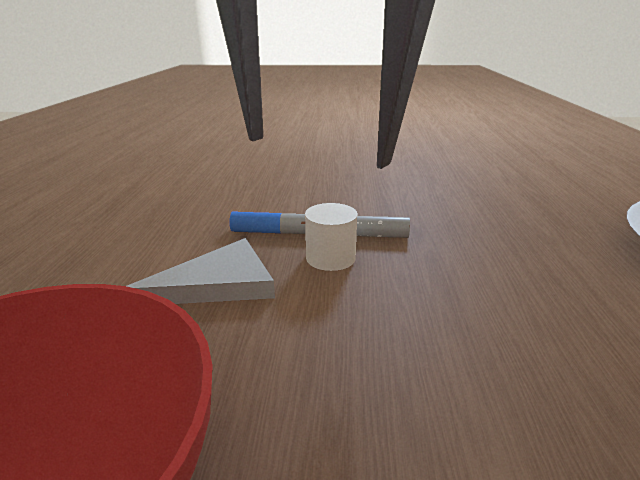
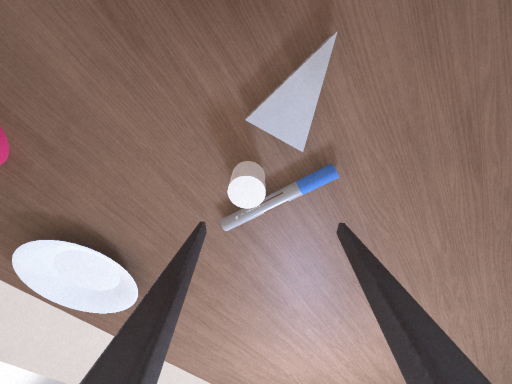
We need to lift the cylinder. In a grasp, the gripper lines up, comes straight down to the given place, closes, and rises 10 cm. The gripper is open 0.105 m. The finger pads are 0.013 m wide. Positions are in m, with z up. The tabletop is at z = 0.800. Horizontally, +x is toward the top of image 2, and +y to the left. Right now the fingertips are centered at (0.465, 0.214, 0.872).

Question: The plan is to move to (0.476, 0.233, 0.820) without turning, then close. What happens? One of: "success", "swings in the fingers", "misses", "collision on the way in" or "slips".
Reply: success

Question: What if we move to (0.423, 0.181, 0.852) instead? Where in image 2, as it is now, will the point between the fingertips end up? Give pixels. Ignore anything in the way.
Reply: (302, 246)

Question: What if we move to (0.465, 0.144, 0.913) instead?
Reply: (388, 272)
